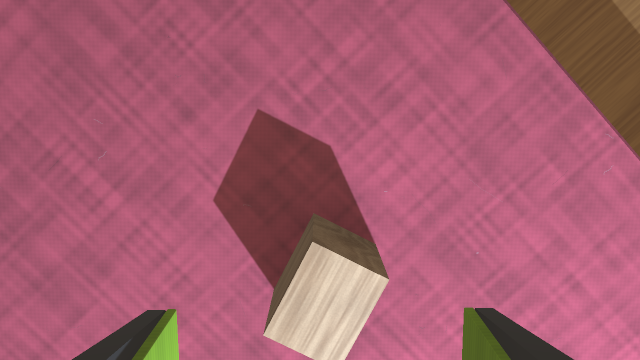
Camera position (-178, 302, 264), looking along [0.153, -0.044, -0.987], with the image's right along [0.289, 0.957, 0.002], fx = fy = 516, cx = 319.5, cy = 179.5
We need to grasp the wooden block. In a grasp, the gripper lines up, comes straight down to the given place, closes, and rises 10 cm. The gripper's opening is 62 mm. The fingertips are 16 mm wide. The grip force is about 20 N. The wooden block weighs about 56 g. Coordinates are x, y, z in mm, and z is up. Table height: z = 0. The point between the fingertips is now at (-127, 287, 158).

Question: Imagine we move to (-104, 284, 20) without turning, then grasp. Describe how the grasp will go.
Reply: It's held firmly, and lifts cleanly.

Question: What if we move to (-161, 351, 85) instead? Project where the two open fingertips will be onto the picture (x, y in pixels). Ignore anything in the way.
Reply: (381, 103) and (561, 102)

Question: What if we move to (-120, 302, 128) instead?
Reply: (267, 299) and (491, 297)

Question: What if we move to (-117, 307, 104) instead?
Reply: (291, 274) and (484, 273)

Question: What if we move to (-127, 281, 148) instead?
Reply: (164, 329) and (425, 327)

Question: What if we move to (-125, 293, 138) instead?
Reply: (223, 309) and (465, 308)

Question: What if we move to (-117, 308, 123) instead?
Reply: (291, 296) and (506, 295)
